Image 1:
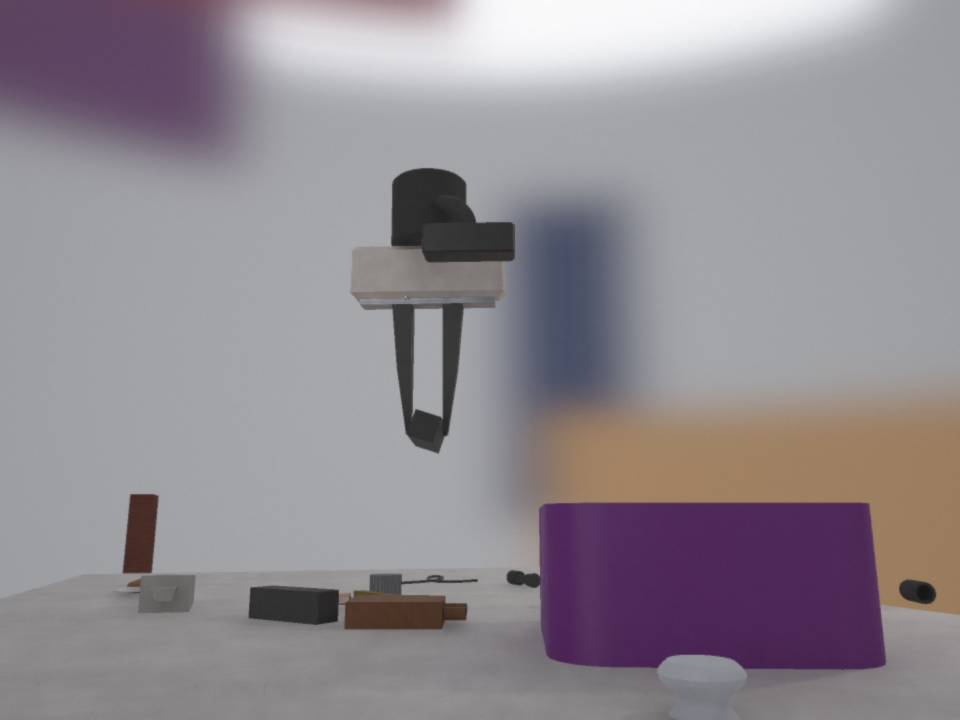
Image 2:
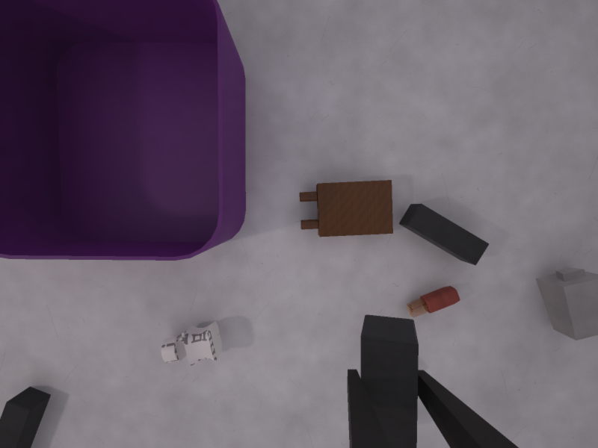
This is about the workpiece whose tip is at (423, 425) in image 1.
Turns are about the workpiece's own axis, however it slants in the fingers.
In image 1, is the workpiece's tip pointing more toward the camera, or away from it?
Toward
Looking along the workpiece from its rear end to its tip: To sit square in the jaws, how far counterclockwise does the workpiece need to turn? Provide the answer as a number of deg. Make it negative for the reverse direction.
-17.8
